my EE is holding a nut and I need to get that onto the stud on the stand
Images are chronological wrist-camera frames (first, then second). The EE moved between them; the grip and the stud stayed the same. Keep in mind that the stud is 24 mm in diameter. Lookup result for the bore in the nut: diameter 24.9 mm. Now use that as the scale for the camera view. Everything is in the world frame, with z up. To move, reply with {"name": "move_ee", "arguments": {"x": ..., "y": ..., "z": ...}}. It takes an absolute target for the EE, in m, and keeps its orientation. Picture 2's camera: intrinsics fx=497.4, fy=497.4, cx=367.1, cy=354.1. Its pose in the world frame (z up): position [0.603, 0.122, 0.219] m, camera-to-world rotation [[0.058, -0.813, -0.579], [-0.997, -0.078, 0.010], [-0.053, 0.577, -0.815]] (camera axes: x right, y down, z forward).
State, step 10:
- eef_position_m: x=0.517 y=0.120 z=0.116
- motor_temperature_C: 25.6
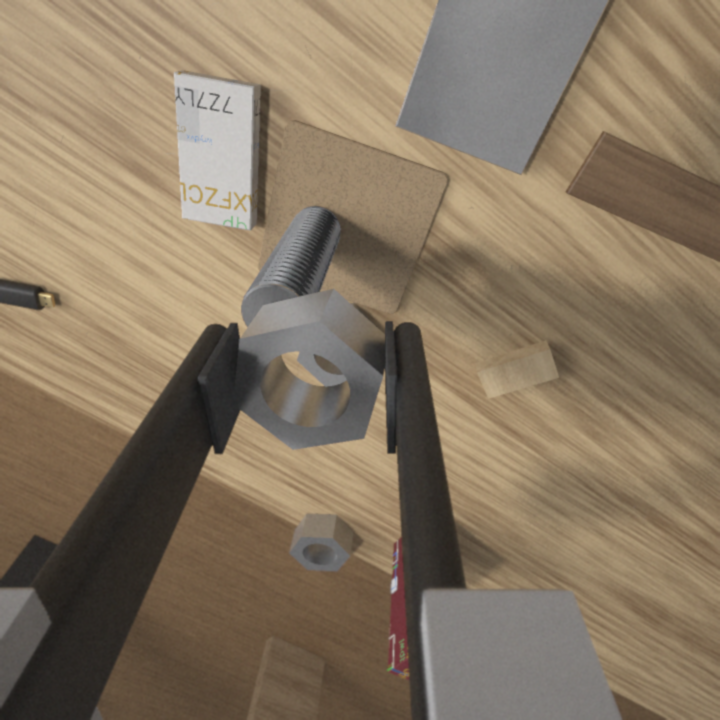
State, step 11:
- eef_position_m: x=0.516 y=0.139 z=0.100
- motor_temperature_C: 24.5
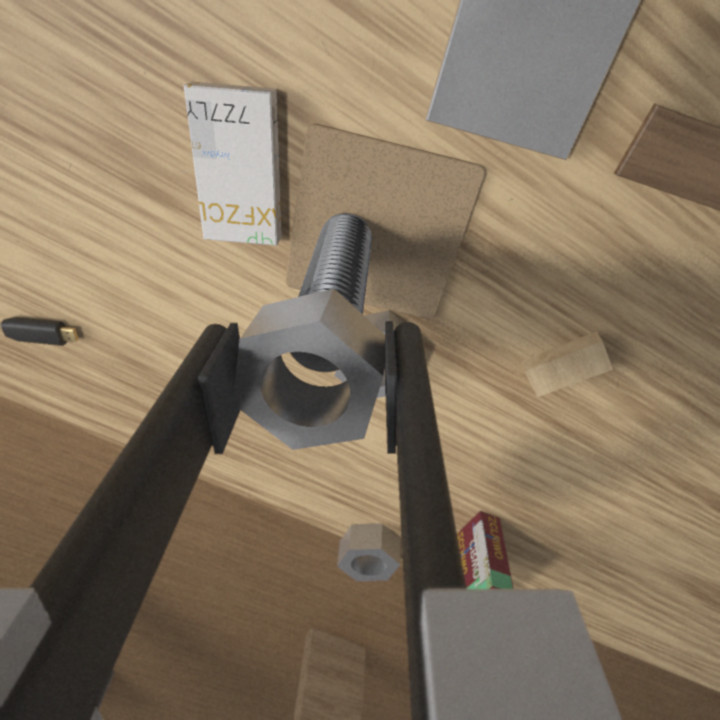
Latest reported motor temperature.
24.5 C

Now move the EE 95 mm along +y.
{"name": "move_ee", "arguments": {"x": 0.516, "y": 0.234, "z": 0.100}}

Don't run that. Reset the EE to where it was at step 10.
{"name": "move_ee", "arguments": {"x": 0.517, "y": 0.120, "z": 0.116}}
